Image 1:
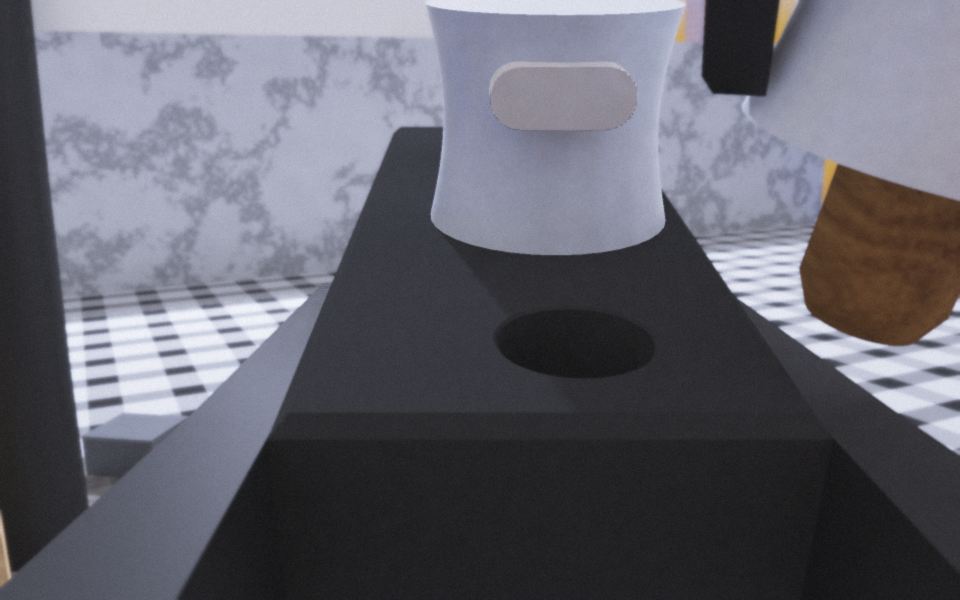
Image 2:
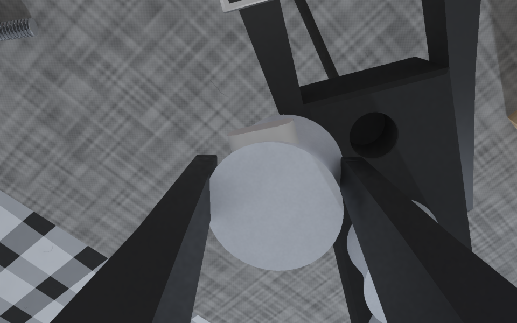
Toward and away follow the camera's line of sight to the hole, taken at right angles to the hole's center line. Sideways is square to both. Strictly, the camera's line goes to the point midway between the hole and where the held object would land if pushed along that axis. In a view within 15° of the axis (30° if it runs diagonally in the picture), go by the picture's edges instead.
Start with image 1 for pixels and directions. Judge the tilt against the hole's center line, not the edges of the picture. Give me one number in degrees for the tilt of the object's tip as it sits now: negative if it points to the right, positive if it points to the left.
+10°

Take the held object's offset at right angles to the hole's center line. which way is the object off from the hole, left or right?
right

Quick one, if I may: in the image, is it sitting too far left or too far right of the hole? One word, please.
right

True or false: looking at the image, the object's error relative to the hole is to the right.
True
